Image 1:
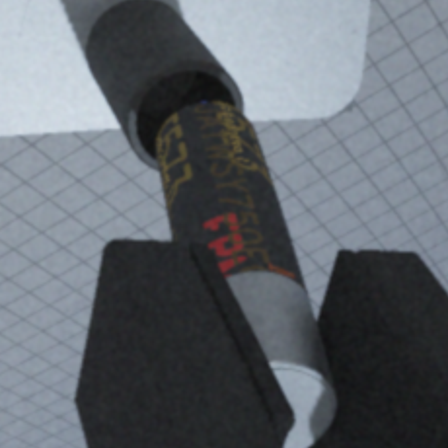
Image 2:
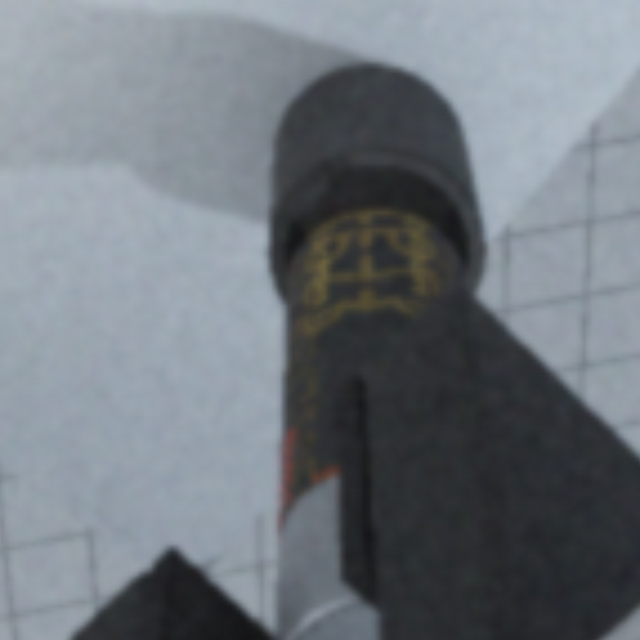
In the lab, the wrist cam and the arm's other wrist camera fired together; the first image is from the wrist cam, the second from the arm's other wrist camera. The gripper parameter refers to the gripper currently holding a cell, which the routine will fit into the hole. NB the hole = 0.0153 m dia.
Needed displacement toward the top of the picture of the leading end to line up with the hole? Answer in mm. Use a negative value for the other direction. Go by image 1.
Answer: -0.4
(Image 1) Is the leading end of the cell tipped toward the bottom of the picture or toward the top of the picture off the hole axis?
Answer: up
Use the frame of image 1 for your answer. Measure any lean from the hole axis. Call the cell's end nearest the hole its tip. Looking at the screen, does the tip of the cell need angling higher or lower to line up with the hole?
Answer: Lower
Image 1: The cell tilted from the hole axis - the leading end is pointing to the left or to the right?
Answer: right
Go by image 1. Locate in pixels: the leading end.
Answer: (206, 146)
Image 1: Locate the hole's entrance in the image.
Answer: (186, 119)
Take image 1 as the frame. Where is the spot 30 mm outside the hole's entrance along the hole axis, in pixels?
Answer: (255, 225)
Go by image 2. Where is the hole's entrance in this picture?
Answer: (377, 253)
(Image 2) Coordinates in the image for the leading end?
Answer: (376, 288)
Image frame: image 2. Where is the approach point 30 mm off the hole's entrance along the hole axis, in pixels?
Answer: (387, 388)
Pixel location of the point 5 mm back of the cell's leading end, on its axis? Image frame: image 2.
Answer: (377, 320)
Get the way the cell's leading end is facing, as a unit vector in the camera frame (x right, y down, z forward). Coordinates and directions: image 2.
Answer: [0.03, -0.50, 0.86]
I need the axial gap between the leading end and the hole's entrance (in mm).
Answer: 9.4
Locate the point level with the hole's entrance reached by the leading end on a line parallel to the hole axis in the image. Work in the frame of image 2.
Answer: (373, 250)
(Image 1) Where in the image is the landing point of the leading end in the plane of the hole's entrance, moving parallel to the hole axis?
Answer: (187, 117)
